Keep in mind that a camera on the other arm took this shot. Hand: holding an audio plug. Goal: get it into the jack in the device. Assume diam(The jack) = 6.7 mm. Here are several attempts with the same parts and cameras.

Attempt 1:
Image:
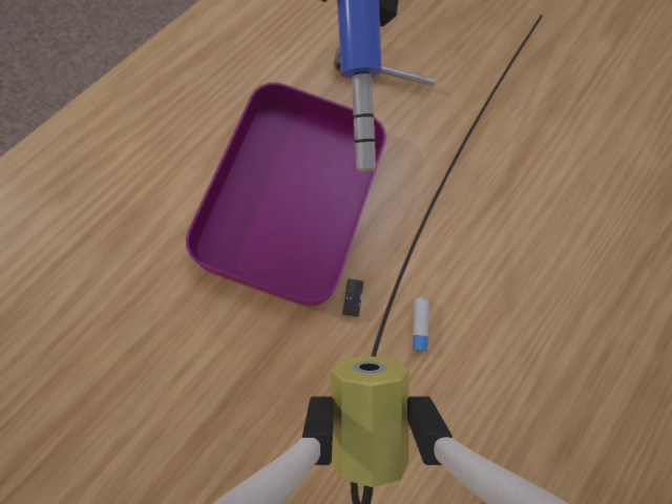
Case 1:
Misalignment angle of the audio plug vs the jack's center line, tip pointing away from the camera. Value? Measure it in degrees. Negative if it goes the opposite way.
8

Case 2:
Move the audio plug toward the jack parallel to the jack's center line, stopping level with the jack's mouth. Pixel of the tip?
[367, 363]

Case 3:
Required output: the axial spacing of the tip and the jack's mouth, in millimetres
63.8 mm

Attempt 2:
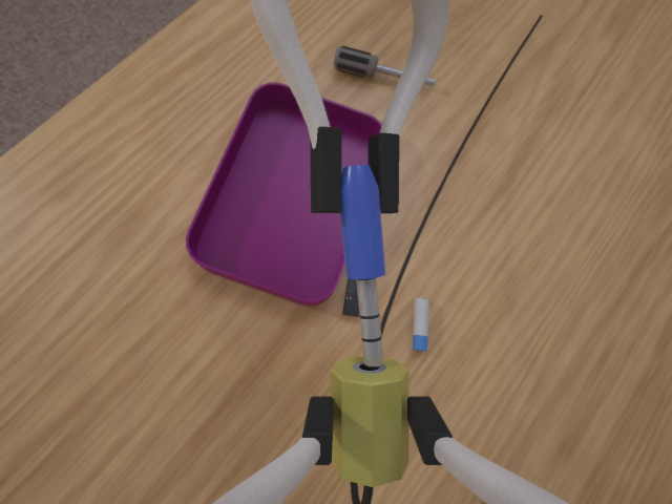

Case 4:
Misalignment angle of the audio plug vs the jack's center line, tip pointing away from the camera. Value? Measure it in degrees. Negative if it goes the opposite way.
3

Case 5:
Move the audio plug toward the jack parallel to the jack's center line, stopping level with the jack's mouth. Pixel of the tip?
[374, 366]

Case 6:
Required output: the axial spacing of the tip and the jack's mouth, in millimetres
0.5 mm

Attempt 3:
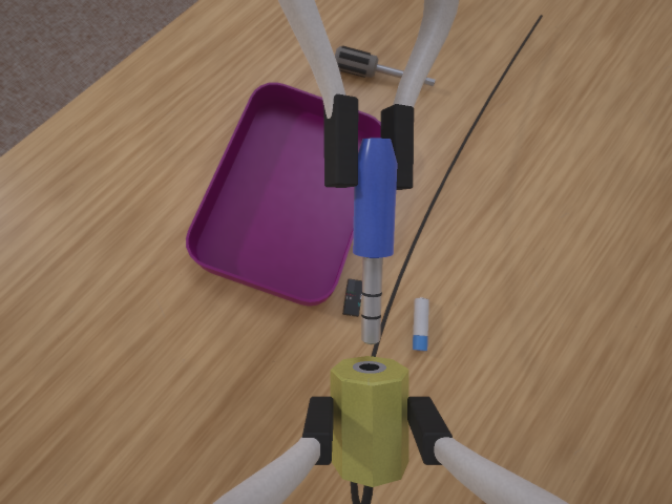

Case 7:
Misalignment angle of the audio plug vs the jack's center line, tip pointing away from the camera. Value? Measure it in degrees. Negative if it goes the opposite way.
9

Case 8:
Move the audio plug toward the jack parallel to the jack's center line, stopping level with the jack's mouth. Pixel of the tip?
[370, 365]

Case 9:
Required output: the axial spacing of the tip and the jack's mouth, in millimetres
8.1 mm
